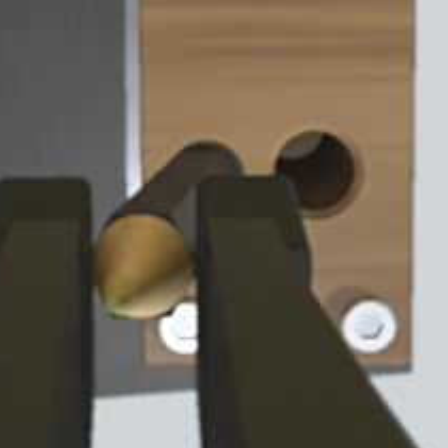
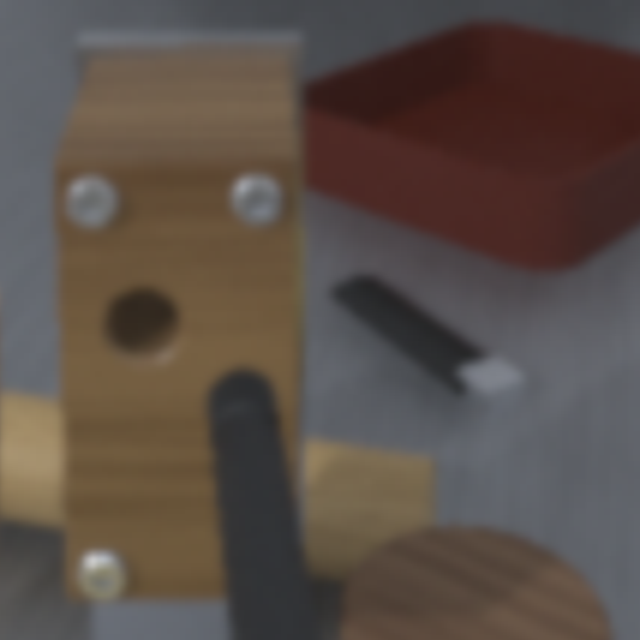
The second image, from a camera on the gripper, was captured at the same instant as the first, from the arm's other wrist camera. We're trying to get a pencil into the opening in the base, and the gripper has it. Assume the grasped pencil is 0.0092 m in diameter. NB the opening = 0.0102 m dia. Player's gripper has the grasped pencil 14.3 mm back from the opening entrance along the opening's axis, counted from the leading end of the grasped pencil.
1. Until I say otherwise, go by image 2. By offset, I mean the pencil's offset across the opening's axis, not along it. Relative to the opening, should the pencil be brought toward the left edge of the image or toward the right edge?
It should be brought toward the left edge.

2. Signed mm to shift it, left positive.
13.9 mm

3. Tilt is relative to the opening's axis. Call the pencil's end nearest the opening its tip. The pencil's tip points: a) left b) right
a

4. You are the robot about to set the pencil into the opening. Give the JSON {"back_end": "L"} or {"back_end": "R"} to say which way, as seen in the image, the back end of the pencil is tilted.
{"back_end": "R"}

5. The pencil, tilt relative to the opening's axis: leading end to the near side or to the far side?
Near side

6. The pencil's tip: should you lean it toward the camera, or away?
away

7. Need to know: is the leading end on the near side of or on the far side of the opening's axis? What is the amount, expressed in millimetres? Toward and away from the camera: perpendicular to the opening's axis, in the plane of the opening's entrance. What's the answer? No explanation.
0.4 mm to the far side
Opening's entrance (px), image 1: (315, 172)
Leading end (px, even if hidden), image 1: (207, 178)
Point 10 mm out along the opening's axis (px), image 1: (322, 185)
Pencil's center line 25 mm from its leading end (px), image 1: (189, 202)
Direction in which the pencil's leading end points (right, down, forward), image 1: [0.11, -0.06, 0.99]
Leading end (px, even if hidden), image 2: (240, 394)
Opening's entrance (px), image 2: (143, 327)
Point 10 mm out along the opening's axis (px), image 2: (137, 366)
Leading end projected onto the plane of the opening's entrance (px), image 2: (241, 337)
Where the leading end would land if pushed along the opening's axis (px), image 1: (204, 159)
